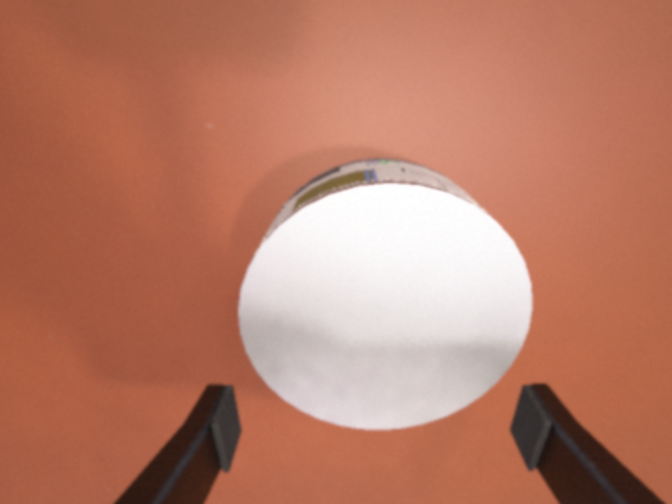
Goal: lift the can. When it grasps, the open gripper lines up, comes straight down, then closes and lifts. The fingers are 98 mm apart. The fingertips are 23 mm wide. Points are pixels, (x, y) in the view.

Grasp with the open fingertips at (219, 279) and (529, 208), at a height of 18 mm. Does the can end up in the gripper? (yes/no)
yes
